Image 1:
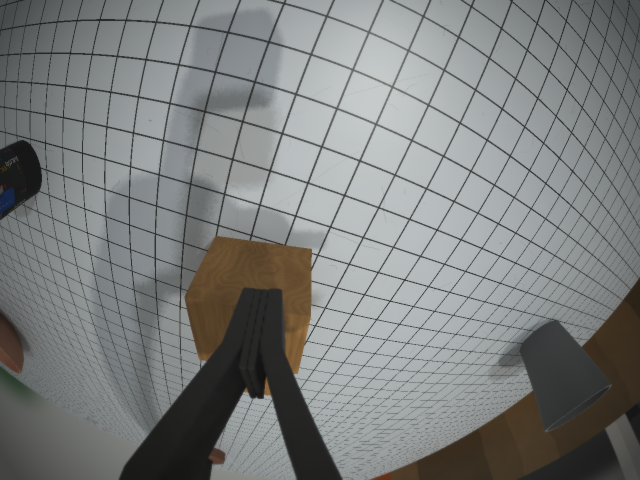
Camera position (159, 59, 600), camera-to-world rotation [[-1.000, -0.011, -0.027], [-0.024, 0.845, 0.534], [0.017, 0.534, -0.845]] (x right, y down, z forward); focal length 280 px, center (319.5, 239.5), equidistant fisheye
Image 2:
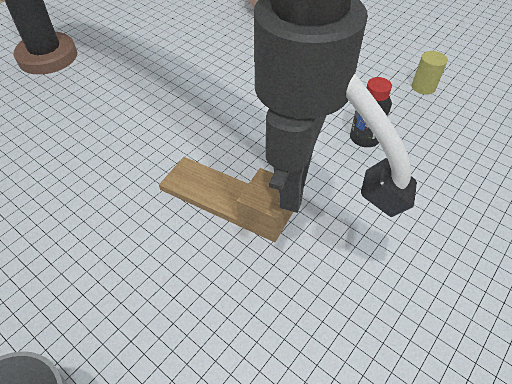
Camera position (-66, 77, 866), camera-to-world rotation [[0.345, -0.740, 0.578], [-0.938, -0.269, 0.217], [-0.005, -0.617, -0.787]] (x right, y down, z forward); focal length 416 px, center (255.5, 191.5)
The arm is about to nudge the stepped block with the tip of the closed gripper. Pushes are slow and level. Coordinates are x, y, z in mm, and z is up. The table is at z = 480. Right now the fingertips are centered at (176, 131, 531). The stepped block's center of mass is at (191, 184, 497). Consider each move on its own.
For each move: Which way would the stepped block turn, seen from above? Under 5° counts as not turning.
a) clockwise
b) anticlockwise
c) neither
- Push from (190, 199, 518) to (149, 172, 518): b
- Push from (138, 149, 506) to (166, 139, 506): b
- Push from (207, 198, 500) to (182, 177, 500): c
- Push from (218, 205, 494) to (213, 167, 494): a
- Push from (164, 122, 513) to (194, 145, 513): b
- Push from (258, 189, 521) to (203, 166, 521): a
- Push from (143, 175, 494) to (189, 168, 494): b
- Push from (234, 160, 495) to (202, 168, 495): a
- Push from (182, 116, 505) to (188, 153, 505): c
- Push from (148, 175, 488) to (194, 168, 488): b
